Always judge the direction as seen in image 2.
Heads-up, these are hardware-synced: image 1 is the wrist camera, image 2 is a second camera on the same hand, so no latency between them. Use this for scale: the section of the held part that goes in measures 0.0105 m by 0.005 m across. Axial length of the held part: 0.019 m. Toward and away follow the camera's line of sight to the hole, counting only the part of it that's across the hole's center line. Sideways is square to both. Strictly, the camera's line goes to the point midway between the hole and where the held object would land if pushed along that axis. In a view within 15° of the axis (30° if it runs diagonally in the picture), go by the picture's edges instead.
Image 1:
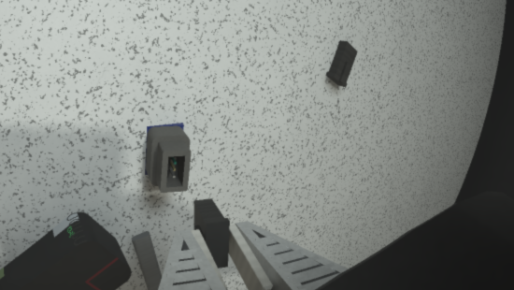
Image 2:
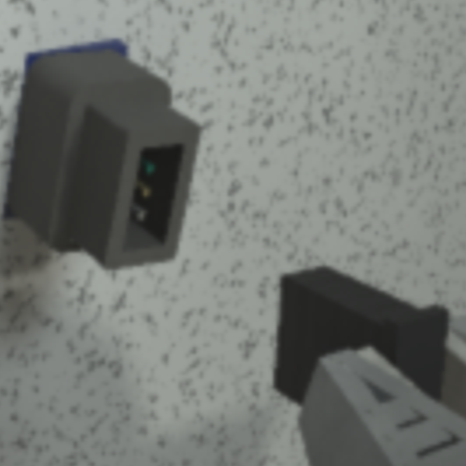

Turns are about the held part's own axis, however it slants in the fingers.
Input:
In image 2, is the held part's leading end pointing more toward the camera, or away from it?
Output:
Away
